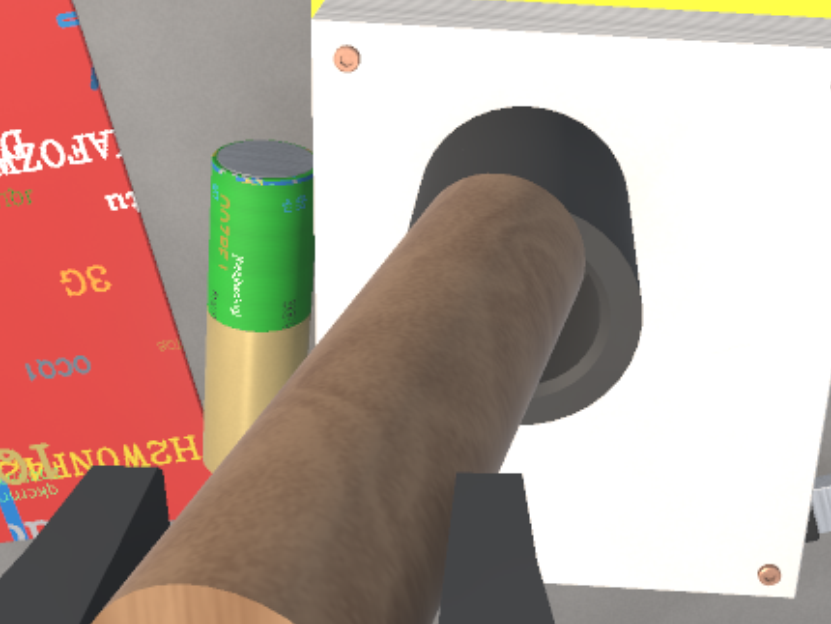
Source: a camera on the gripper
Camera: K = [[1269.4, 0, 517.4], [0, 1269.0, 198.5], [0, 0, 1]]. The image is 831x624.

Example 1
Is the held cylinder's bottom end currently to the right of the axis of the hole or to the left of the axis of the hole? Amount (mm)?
2.6 mm left
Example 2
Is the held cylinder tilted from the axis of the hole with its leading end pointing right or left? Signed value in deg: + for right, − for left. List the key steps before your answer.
Leading end at (500, 254)
50 mm back along its center line: (358, 487)
If it were straight, that would be at (474, 508)
The difference has a component of 117.8 px left
At about 11.8 px/mm, that's 117.8 / 11.8 = 10.0 mm
Its back end leans asin(10.0 / 50) = 12° that way, so its leading end points right
Final answer: 12
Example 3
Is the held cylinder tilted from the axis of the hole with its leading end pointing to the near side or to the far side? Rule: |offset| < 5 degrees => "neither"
neither
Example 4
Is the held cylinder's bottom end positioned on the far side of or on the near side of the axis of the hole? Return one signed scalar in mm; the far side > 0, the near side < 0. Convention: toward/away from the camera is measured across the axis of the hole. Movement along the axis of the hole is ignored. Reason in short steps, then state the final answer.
Leading end at (500, 254), hole at (515, 317)
Gap along the axis ≈ 7.8 mm
Pushed straight in, it lands at (503, 227)
Its miss has a component of 88.4 px to the near side
Scale that way ≈ 6.99 px/mm
Offset = 88.4 / 6.99 = 12.6 mm
Final answer: -12.6
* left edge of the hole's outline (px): (430, 310)
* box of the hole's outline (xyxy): [431, 240, 600, 390]
